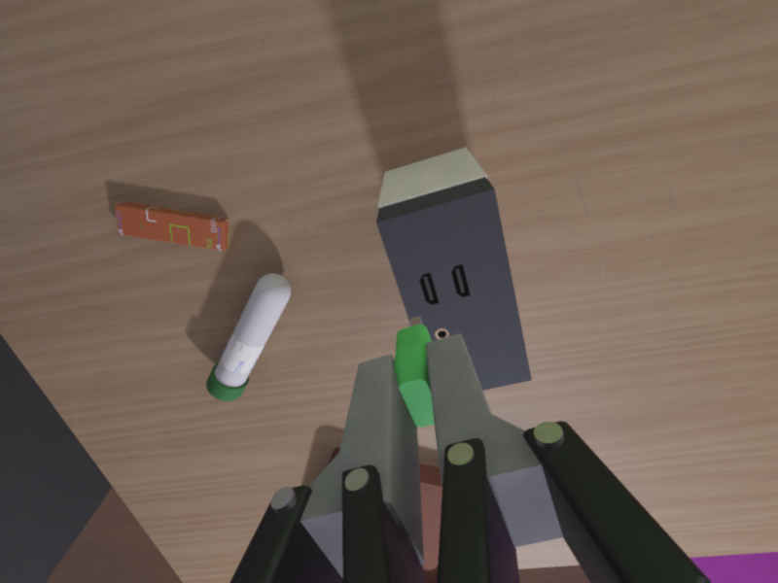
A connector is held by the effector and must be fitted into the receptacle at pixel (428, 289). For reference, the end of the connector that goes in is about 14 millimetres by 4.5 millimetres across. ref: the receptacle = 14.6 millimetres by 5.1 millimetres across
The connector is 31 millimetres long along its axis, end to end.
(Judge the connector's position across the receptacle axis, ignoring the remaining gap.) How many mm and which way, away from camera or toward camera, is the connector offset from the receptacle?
5.6 mm toward the camera.
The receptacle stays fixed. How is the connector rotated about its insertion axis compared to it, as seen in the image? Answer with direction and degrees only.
counterclockwise 3 degrees
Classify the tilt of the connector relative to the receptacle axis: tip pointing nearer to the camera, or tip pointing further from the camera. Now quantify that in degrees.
0 deg
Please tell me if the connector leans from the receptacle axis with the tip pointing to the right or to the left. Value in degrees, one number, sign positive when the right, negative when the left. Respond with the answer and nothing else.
1
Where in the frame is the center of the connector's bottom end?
x=420, y=335
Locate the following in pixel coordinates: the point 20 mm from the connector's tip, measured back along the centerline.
x=420, y=376
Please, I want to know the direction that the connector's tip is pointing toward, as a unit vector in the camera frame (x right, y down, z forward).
[0.06, -0.47, 0.88]
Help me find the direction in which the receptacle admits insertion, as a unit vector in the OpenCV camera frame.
[0.04, -0.47, 0.88]
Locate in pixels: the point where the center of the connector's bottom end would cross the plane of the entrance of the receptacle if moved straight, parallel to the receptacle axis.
x=417, y=278
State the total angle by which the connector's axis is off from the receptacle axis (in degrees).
1
